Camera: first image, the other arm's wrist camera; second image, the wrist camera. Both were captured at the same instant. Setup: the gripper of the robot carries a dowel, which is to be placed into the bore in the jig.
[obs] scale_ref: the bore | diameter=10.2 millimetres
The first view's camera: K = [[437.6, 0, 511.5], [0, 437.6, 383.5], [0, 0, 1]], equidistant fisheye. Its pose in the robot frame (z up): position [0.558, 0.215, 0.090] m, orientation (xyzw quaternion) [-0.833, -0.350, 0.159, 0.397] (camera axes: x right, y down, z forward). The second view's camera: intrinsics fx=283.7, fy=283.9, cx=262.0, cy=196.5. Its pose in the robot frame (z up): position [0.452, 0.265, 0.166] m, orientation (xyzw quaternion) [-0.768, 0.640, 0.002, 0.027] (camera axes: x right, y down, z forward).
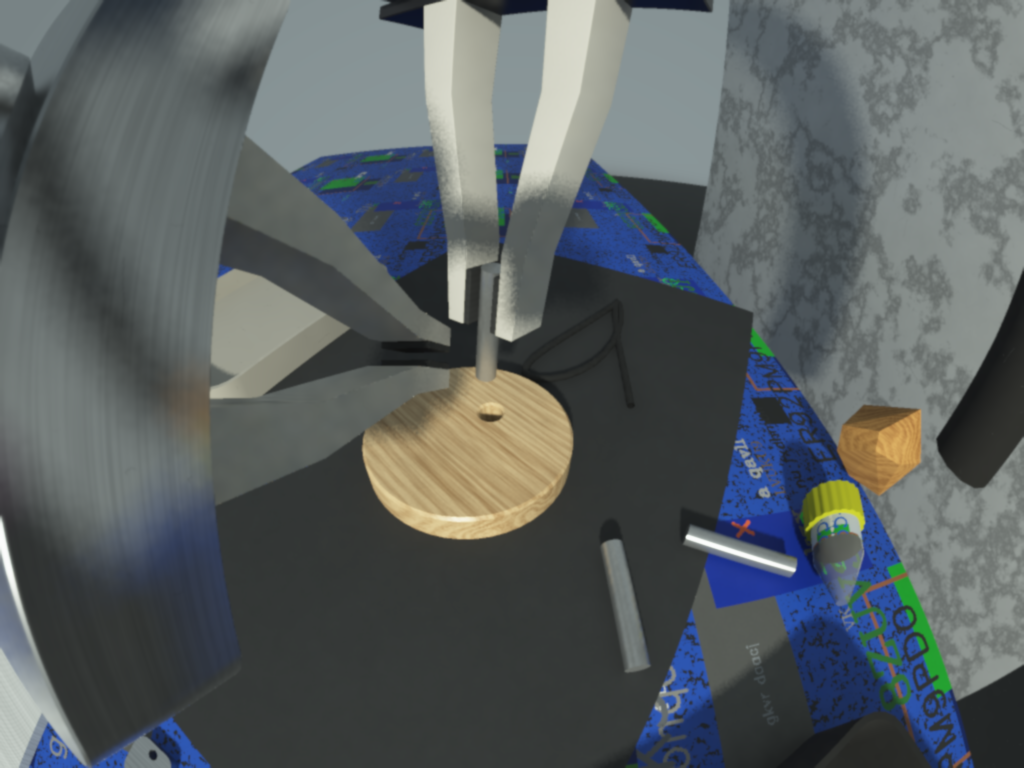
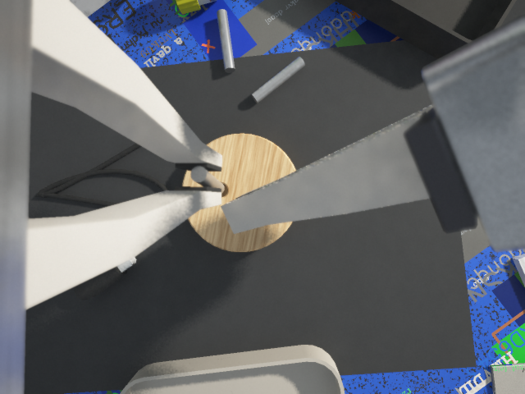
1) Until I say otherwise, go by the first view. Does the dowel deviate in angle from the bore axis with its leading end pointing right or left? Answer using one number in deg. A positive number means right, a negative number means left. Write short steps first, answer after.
Leading end at (485, 375)
30 mm back along its center line: (490, 308)
If it were straight, that would be at (483, 306)
The difference has a component of 6.5 px right
At about 2.92 px/mm, that's 6.5 / 2.92 = 2.2 mm
Its back end leans asin(2.2 / 30) = 4° that way, so its leading end points left
Answer: -4
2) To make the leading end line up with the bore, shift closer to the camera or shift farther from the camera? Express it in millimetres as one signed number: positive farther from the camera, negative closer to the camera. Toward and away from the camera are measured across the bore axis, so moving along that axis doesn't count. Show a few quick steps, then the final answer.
Leading end at (485, 375), bore at (490, 412)
Gap along the axis ≈ 21.2 mm
Pushed straight in, it lands at (486, 415)
Its miss has a component of 2.9 px closer to the camera
Scale that way ≈ 1.64 px/mm
Offset = 2.9 / 1.64 = 1.8 mm
Answer: +1.8
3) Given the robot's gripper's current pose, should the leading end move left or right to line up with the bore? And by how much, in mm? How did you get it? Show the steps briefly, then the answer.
Leading end at (485, 375), bore at (490, 412)
Gap along the axis ≈ 21.2 mm
Pushed straight in, it lands at (486, 415)
Its miss has a component of 3.8 px left
Scale that way ≈ 2.4 px/mm
Offset = 3.8 / 2.4 = 1.6 mm
Answer: 1.6 mm right
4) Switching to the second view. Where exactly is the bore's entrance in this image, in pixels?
(220, 190)
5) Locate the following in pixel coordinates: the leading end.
(218, 188)
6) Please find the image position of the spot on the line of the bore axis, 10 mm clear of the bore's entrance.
(218, 189)
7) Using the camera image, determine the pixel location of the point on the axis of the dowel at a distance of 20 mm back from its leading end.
(210, 183)
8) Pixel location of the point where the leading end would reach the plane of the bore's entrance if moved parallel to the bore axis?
(224, 190)
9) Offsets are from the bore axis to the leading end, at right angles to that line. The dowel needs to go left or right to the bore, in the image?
Left
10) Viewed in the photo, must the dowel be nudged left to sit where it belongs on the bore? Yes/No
Yes
